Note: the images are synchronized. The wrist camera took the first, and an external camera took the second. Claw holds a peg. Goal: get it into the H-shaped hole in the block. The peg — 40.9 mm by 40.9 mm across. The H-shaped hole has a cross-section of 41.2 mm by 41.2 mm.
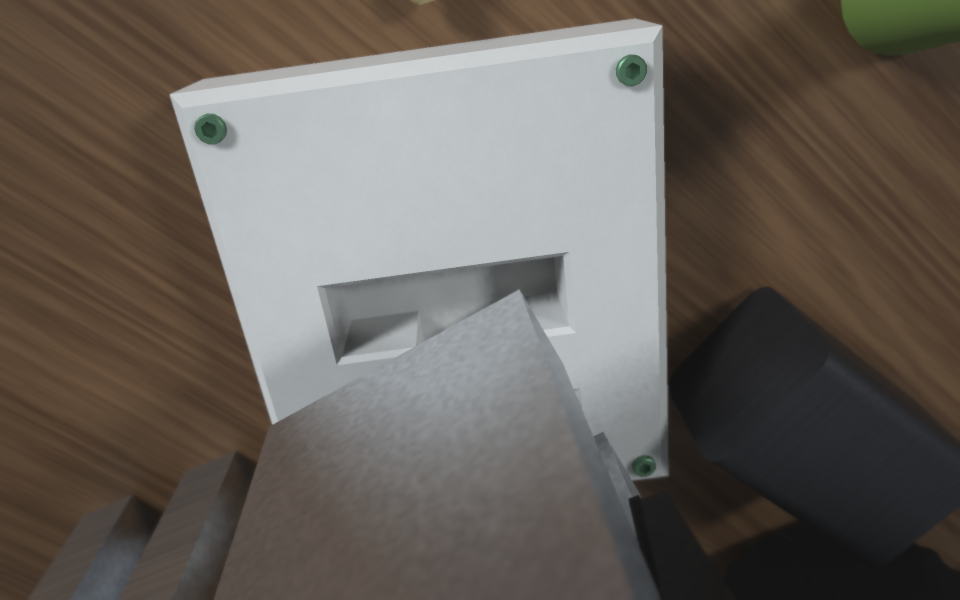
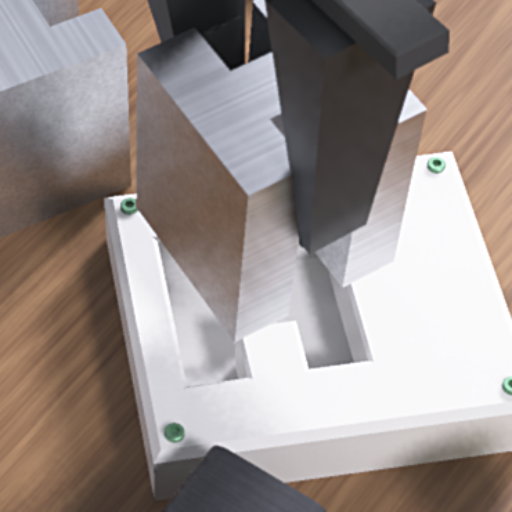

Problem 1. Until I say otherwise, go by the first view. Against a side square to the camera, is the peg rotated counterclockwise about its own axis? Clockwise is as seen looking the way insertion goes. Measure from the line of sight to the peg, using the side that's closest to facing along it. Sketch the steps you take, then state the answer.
Across its leading end, its midline runs from (349,520) to (583,398)
Square to the camera, that would run from (327,477) to (596,443)
So it's rolled about 24° counterclockwise
Final answer: Yes
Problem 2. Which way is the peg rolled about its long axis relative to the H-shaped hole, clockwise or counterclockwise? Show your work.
Across its leading end, its midline runs from (349,520) to (583,398)
Matched to the H-shaped hole, that would run from (329,482) to (596,438)
So it's rolled about 22° counterclockwise
Final answer: Counterclockwise
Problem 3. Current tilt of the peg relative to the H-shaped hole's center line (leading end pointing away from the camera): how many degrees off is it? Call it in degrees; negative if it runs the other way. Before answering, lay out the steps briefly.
Leading end at (463,460)
20 mm back along its center line: (474,558)
If it were straight, that would be at (467,561)
The difference has a component of 2.7 px closer to the camera
At about 5.94 px/mm, that's 2.7 / 5.94 = 0.5 mm
Its tail end leans asin(0.5 / 20) = 1° that way, so its leading end points farther from the camera
Final answer: 1
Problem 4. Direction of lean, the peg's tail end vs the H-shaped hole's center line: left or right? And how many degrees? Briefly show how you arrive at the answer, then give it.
Leading end at (463,460)
20 mm back along its center line: (474,558)
If it were straight, that would be at (467,561)
The difference has a component of 7.5 px right
At about 7.98 px/mm, that's 7.5 / 7.98 = 0.9 mm
Its tail end leans asin(0.9 / 20) = 3° that way, so its leading end points left
Final answer: 3° right
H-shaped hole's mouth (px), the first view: (460,377)
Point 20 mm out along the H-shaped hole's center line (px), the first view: (463,444)
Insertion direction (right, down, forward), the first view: [-0.05, -0.43, 0.90]
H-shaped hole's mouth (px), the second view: (259,297)
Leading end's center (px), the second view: (263,234)
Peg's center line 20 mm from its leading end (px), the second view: (269,180)
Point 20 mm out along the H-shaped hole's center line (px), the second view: (262,245)
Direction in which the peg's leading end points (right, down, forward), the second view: [0.03, 0.60, 0.80]
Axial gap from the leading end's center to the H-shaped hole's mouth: 24.0 mm
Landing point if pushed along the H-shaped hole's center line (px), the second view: (259,297)
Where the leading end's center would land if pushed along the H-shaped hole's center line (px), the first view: (460,377)
